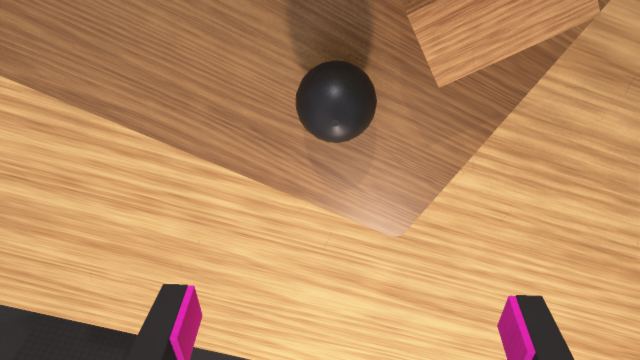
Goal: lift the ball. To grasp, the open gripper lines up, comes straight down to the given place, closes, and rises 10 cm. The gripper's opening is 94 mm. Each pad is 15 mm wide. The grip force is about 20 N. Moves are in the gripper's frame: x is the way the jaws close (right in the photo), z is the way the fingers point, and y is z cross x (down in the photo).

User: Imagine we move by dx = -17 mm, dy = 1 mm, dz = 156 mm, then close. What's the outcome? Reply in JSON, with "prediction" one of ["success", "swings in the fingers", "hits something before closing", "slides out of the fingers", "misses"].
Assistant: {"prediction": "success"}

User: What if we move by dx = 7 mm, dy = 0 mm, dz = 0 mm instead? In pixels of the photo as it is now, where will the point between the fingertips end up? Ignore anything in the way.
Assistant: (371, 306)
